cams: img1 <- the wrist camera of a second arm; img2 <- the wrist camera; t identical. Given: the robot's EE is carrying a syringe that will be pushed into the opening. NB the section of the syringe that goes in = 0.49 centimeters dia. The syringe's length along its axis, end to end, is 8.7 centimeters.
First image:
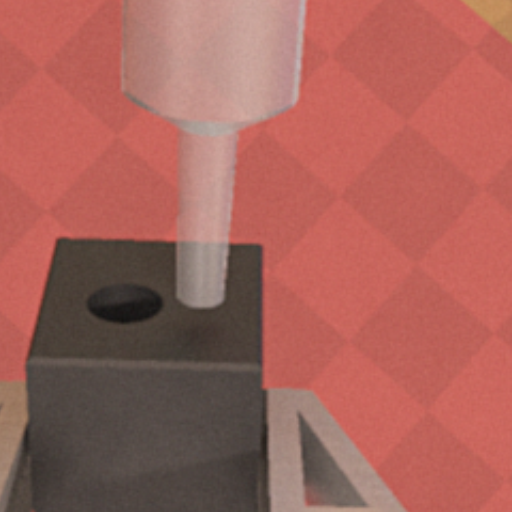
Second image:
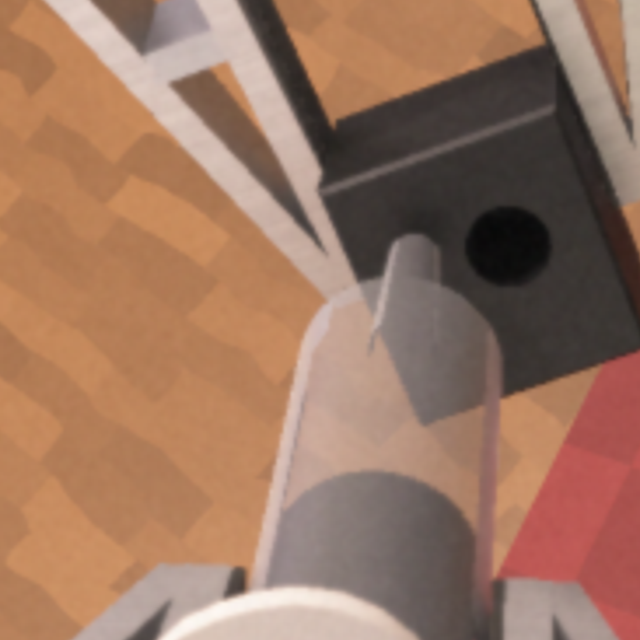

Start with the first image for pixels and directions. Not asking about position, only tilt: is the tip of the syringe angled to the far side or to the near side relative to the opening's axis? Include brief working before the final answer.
Tip at (199,296)
20 mm back along its center line: (210,77)
If it were straight, that would be at (203,82)
The difference has a component of 5.9 px to the far side
At about 4.95 px/mm, that's 5.9 / 4.95 = 1.2 mm
Its rear end leans asin(1.2 / 20) = 3° that way, so its tip points to the near side
Final answer: near side
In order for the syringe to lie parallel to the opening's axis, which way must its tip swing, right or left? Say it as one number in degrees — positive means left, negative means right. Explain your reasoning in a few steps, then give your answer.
Tip at (199,296)
20 mm back along its center line: (210,77)
If it were straight, that would be at (203,82)
The difference has a component of 7.3 px right
At about 12.51 px/mm, that's 7.3 / 12.51 = 0.6 mm
Its rear end leans asin(0.6 / 20) = 2° that way, so its tip points left
Final answer: -2
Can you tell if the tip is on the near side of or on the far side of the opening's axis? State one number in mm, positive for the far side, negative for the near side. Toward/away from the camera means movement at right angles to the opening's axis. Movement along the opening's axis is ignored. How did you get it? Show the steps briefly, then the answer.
The first image: tip at (199,296), opening at (125,303)
The second image: tip at (415,257), opening at (508,246)
Let g be the gap along the axis, d the offset away from the first image's camera, and s the offset to the right in the first image
s ≈ 6.5 mm
In the first image it looks 0.5 mm out along the axis: 0.85 g + 0.52 d - 0.02 s = 0.5
In the second image it looks 1.2 mm out along the axis: 0.35 g + 0.83 d + 0.43 s = 1.2
Solving: g = 2.6 mm, d = -3.0 mm
Final answer: -3.0
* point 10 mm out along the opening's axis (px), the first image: (124,203)
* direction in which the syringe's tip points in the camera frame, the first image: [-0.07, 0.89, 0.45]
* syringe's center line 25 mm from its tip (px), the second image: (395,408)
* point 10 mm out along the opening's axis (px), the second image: (506,293)
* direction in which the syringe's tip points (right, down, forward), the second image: [-0.01, -0.47, 0.88]
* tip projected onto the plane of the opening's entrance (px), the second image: (416,246)
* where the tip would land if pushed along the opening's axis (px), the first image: (199,321)
